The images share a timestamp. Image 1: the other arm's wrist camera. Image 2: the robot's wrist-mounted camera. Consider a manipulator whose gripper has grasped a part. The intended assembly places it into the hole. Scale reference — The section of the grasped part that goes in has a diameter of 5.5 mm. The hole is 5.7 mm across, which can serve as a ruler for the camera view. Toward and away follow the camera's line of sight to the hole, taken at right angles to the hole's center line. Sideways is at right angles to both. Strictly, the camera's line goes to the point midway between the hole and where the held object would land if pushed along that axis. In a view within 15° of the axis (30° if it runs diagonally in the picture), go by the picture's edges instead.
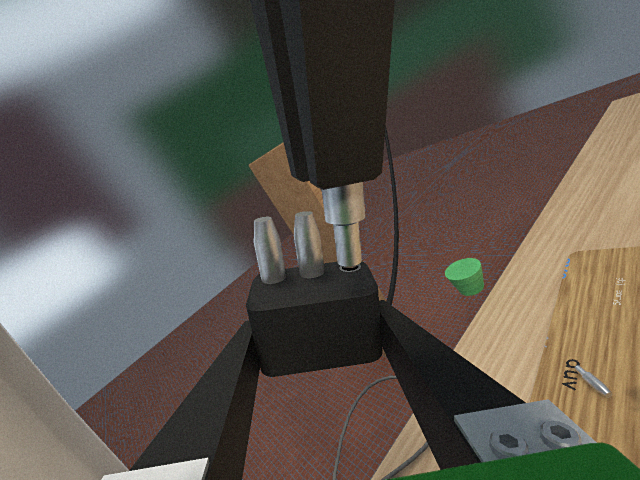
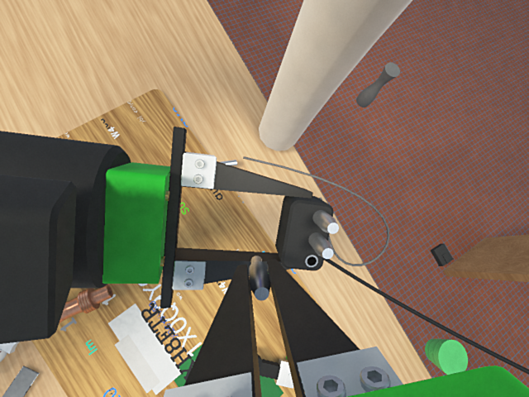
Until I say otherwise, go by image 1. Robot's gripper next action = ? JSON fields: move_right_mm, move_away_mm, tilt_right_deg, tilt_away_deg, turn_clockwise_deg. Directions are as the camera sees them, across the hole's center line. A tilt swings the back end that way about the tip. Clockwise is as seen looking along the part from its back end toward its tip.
{"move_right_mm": 0.0, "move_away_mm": 34.4, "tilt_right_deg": 0, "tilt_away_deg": 0, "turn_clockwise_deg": 0}
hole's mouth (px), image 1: (350, 267)
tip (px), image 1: (349, 264)
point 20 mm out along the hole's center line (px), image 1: (344, 211)
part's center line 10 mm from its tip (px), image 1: (345, 222)
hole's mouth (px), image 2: (311, 261)
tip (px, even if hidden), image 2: (256, 260)
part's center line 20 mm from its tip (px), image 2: (259, 279)
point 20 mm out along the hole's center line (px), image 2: (322, 277)
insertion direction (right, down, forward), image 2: [-0.10, -0.18, 0.98]
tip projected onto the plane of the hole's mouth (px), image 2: (254, 248)
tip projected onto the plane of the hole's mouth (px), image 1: (356, 327)
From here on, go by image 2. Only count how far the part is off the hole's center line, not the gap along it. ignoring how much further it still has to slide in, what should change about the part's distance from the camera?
make it farther
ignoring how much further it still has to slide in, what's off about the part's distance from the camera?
it's too close
